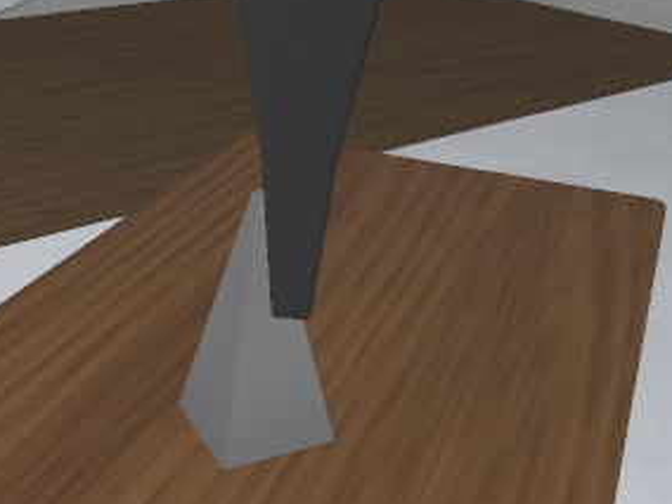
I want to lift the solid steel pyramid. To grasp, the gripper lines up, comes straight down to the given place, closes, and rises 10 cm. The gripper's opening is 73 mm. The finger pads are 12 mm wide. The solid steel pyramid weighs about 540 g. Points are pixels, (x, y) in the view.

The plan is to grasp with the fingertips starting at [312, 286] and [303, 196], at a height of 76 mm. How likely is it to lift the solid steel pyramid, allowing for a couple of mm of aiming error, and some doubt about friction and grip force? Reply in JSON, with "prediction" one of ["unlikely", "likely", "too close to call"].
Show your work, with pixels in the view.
Way in: clear.
Between the pads: nothing. They close 3 mm to the side of it.
Answer: {"prediction": "unlikely"}
